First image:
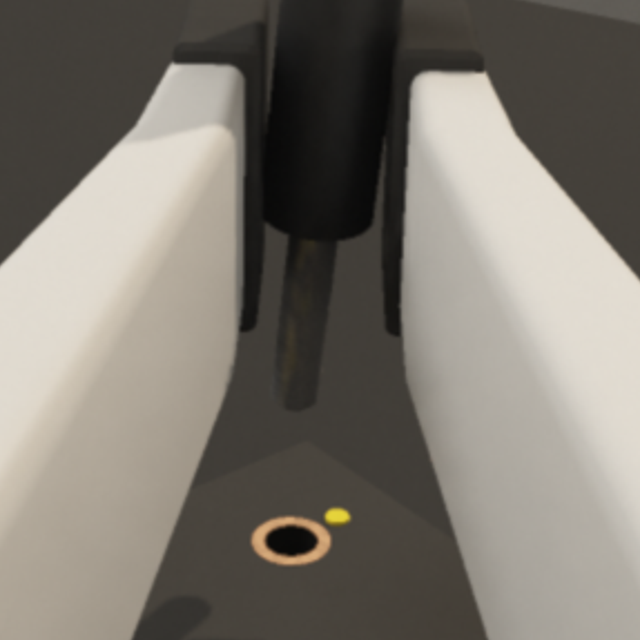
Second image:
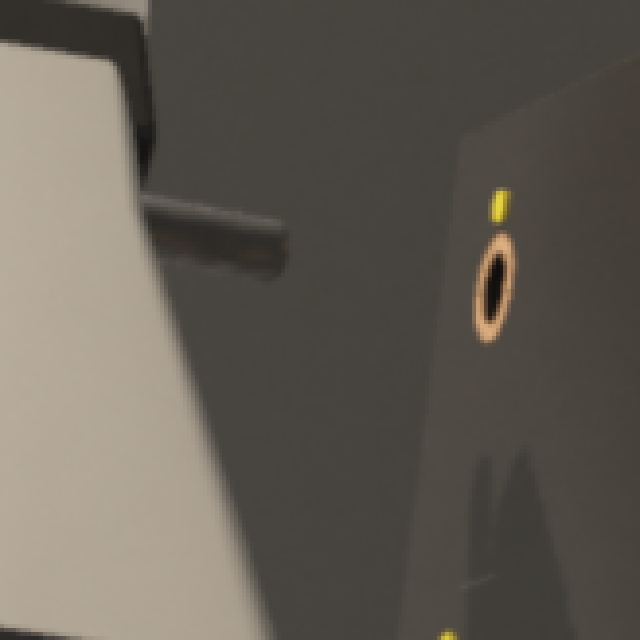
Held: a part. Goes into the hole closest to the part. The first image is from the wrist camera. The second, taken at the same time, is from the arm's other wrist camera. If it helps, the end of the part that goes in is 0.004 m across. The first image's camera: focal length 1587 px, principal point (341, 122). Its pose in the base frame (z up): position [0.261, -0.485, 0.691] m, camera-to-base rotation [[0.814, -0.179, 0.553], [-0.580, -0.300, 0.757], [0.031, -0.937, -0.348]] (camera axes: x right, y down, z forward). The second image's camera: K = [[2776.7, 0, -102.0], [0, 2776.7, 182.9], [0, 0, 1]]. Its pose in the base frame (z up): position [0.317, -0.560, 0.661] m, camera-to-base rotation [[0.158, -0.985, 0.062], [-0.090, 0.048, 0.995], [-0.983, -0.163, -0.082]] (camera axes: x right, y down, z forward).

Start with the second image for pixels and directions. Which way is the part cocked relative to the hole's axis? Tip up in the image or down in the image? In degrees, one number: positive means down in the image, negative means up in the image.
1

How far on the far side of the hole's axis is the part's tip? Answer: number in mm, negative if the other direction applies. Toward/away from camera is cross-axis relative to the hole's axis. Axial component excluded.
0.0

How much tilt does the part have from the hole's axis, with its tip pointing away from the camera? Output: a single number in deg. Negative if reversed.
6

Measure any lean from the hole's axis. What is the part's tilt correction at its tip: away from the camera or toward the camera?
The tip needs 6° toward the camera.
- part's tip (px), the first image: (293, 401)
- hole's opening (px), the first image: (291, 540)
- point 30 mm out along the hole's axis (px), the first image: (298, 224)
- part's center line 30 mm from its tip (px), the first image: (332, 73)
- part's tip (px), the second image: (281, 253)
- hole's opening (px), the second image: (494, 287)
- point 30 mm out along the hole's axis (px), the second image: (28, 210)
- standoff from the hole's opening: 13.8 mm
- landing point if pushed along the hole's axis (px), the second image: (494, 289)
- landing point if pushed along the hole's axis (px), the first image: (290, 541)
